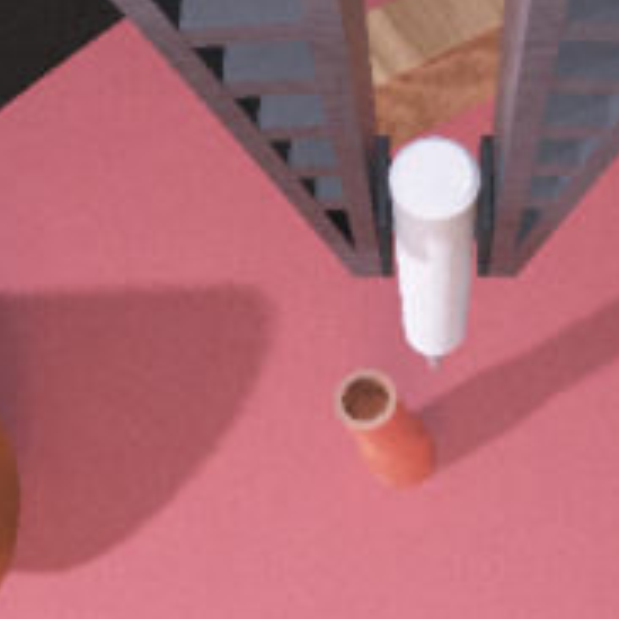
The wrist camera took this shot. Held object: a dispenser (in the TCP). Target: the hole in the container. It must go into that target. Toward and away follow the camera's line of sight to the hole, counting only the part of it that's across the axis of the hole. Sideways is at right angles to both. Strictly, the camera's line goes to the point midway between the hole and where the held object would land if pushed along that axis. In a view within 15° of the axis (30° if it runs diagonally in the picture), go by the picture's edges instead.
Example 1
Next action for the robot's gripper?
Swing the dispenser's back end 4° to the left and 7° further from the camera, pivoting on its leading end. Move the dispenser 17.6 mm to the left and 10.7 mm further from the camera. Then slide it straight in.
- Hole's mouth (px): (365, 398)
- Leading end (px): (435, 366)
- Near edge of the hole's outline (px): (375, 418)
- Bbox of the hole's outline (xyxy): [342, 376, 388, 421]
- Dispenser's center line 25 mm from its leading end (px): (435, 337)
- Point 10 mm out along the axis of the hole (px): (357, 387)

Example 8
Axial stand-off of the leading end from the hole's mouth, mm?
Unclear from this far: probably 18 to 47 mm. A closer look would settle it.
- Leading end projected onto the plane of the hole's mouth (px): (450, 401)
